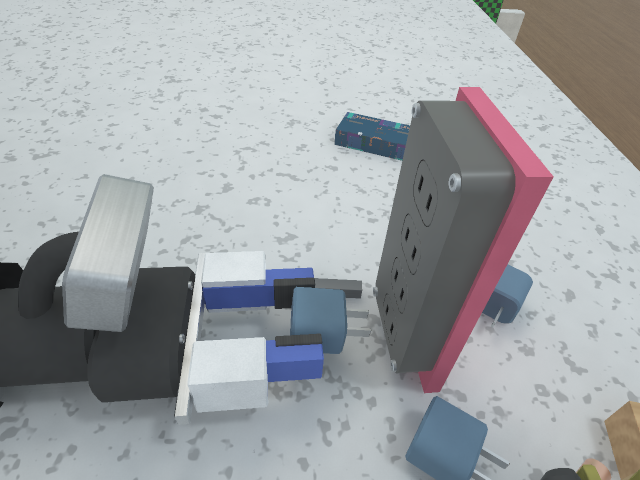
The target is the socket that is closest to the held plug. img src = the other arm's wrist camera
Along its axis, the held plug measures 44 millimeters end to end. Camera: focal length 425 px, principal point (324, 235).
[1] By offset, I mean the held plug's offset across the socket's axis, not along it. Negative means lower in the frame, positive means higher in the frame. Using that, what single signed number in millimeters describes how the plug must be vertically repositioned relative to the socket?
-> +1.7 mm
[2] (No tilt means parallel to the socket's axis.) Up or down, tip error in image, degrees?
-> Down 7°
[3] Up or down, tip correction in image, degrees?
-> Up 7°
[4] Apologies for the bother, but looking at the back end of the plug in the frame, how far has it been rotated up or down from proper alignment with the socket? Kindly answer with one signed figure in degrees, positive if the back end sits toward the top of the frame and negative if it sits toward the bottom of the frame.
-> +7°
